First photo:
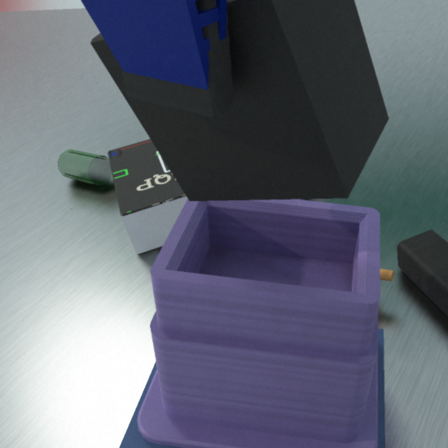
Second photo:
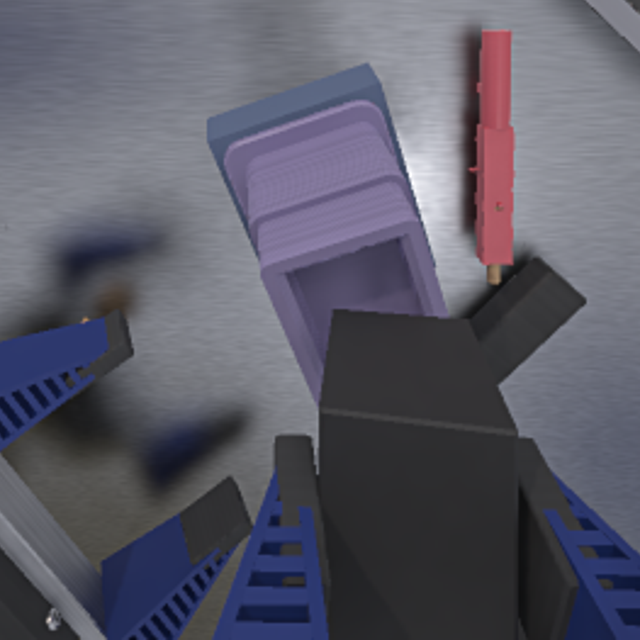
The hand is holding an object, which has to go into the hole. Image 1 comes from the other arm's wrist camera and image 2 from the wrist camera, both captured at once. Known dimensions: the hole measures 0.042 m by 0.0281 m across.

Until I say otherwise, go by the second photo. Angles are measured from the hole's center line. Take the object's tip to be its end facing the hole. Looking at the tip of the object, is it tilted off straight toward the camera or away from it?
Away
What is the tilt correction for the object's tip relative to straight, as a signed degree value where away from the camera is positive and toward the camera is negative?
-23°
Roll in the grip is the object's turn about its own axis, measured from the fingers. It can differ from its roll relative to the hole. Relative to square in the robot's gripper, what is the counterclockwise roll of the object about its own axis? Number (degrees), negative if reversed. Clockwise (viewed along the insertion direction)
+1
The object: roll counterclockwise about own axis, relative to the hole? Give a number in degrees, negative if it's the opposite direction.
-18
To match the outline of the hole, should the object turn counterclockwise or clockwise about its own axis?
counterclockwise
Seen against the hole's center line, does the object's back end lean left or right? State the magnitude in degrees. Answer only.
6 degrees left
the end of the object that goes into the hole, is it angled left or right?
right
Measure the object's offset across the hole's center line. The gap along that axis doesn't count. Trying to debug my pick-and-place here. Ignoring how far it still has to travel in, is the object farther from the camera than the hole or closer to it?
Farther
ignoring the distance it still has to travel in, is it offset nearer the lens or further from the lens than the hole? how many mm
further from the lens, 2.1 mm
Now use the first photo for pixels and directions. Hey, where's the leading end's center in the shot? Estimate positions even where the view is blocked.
(287, 162)
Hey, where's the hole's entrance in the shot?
(275, 239)
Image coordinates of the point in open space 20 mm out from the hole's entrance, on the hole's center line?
(277, 169)
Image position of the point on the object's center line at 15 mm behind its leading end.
(261, 104)
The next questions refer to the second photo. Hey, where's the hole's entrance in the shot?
(368, 328)
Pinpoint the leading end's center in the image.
(398, 411)
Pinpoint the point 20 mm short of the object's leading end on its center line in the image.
(404, 474)
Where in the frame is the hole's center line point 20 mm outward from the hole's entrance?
(389, 399)
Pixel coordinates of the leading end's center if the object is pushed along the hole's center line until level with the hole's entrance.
(374, 334)
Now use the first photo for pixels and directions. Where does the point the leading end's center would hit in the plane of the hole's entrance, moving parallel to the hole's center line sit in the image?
(284, 237)
